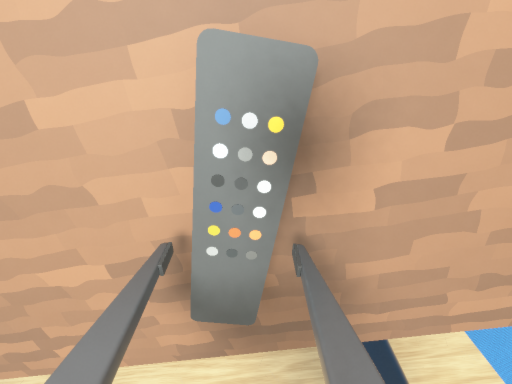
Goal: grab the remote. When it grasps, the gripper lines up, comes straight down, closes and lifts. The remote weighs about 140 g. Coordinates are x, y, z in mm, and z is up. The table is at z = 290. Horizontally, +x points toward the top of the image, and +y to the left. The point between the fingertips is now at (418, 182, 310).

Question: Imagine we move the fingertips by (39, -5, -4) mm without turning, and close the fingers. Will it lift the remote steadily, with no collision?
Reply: Yes

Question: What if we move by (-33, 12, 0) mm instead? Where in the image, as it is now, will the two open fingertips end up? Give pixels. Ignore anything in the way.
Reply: (164, 285) and (271, 285)

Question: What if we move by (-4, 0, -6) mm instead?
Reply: (177, 245) and (290, 246)

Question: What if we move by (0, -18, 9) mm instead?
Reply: (201, 257) and (327, 259)
